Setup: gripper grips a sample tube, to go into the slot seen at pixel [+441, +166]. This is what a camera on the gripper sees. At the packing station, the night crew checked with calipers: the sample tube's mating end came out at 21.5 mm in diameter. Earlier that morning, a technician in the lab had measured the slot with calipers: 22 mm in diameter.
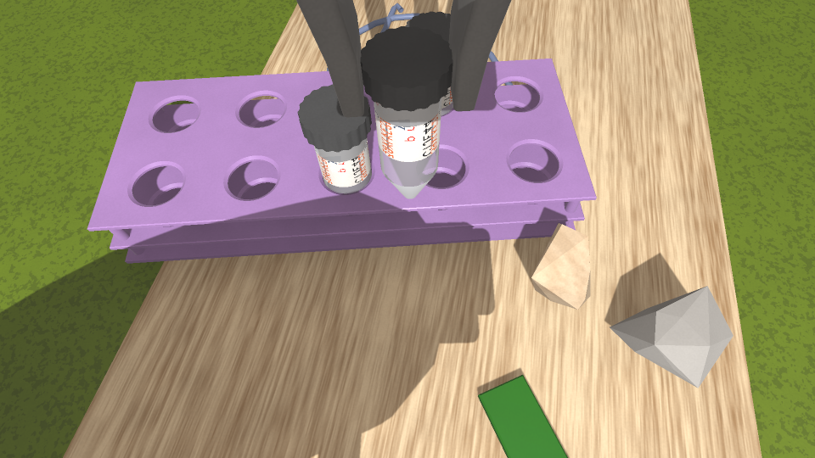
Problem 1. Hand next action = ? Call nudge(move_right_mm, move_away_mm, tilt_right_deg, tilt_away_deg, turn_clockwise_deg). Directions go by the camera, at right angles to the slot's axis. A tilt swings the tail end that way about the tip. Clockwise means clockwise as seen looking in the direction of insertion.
nudge(12.7, 20.2, 0, 0, 0)
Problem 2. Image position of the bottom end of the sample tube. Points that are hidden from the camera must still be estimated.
(410, 193)
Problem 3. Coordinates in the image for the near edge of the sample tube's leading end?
(409, 199)
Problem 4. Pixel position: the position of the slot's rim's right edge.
(465, 166)
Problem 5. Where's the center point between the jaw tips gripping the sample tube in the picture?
(407, 87)
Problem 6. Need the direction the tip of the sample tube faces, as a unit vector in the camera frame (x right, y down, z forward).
[0.02, 0.52, 0.85]
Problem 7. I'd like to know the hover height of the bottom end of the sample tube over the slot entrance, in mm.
7.2 mm
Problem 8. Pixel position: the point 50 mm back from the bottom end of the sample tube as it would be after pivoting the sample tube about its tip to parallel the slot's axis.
(408, 103)
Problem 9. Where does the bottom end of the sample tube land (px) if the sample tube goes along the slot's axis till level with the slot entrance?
(410, 203)
